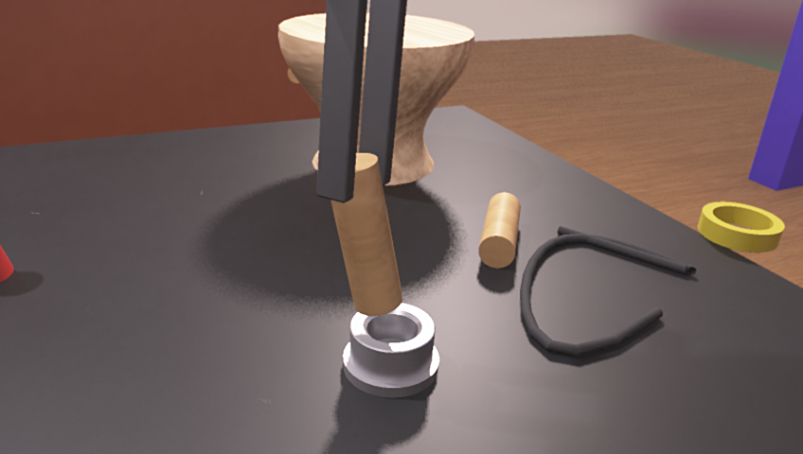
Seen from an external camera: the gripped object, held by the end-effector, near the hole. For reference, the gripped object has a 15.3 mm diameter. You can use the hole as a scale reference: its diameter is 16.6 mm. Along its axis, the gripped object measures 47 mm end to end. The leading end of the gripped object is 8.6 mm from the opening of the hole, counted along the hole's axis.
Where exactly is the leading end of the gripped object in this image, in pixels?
[378, 302]
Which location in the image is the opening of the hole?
[392, 325]
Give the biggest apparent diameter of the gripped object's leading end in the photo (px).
49 px
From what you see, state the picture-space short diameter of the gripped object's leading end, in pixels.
26 px
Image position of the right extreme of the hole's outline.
[418, 326]
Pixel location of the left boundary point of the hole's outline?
[366, 324]
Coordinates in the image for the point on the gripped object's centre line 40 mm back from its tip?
[355, 184]
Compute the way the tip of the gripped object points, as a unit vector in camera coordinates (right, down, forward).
[0.15, 0.89, 0.44]
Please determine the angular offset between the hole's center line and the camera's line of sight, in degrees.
55°
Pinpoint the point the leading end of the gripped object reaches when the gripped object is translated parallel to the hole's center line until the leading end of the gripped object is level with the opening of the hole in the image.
[377, 324]
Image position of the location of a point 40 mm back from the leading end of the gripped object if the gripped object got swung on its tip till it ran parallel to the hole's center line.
[382, 183]
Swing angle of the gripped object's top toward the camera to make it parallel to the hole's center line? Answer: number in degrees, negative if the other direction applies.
0
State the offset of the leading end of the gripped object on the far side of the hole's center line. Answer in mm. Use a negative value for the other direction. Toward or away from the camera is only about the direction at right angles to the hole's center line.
0
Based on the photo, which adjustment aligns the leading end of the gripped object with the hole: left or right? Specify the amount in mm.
Right, 5 mm
